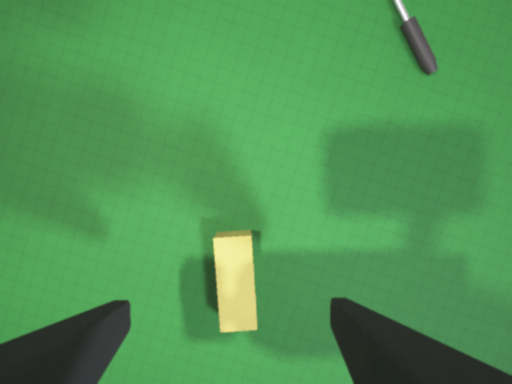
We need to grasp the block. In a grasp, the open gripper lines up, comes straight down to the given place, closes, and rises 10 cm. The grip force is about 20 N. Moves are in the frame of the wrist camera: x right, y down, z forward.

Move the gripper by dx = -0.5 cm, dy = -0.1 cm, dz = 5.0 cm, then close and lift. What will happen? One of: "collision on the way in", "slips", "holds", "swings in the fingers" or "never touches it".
holds

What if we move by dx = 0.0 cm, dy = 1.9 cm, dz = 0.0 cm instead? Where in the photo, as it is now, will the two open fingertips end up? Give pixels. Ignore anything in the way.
[130, 355] and [330, 352]

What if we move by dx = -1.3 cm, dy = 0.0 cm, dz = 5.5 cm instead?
[146, 278] and [288, 277]

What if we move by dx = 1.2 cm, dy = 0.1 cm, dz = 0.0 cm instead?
[156, 315] and [355, 313]

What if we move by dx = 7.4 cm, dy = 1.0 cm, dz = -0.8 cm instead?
[290, 344] and [500, 341]

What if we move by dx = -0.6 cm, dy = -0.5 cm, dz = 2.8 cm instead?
[142, 285] and [307, 283]

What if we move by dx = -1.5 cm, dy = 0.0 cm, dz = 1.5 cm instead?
[114, 302] and [294, 300]

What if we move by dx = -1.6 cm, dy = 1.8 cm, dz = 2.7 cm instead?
[122, 326] and [289, 324]
